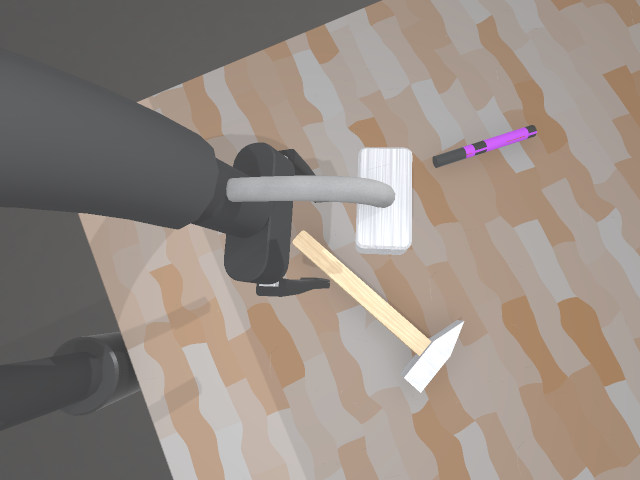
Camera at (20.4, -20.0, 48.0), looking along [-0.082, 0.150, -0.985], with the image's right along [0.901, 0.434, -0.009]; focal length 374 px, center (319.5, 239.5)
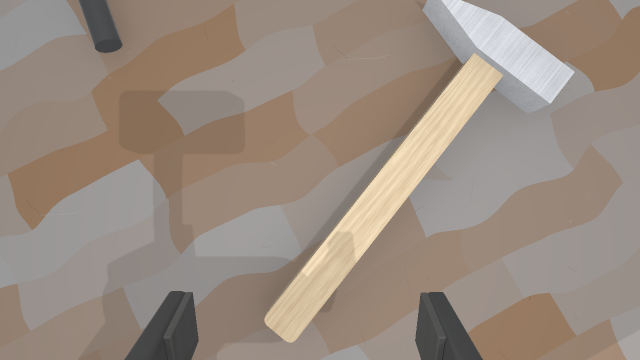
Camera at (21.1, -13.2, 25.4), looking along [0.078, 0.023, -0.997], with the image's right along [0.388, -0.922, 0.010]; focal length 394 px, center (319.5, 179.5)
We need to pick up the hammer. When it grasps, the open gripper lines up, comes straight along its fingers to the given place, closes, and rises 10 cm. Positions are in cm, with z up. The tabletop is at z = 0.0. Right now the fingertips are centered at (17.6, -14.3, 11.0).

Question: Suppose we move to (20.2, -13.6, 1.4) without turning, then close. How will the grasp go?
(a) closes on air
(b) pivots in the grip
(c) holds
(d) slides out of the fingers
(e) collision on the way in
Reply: e

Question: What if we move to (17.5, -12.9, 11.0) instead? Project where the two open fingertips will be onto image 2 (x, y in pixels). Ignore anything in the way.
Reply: (160, 302) and (381, 303)

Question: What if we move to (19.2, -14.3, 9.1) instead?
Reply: (226, 267) and (420, 267)

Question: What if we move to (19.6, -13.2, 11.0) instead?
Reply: (191, 250) and (409, 251)

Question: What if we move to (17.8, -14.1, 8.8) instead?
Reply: (211, 294) and (402, 295)

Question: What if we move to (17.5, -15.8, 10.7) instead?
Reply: (235, 333) and (453, 333)

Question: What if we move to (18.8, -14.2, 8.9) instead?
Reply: (220, 273) and (412, 273)

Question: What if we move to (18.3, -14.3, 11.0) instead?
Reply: (204, 297) and (424, 298)
